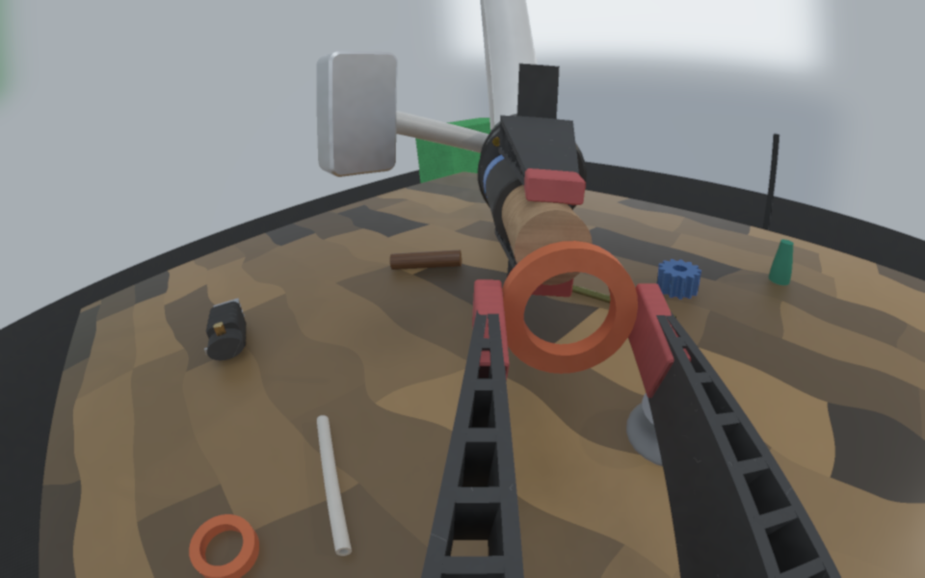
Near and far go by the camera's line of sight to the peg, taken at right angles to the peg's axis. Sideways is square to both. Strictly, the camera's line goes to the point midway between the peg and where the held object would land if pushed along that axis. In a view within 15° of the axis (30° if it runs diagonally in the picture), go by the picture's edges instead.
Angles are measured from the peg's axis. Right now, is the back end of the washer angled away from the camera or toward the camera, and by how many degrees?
Toward the camera, 1.7 degrees
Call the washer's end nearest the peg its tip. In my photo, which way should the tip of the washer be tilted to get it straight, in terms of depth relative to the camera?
Toward the camera
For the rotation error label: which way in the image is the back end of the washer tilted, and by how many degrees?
Left, 1.9°
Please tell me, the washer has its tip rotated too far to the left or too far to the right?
Too far to the right.
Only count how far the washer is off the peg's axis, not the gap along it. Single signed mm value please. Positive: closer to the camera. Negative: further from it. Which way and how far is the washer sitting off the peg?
-17.2
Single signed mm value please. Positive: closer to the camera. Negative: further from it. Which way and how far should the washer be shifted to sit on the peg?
17.2
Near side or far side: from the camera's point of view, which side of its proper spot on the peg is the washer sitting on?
Far side
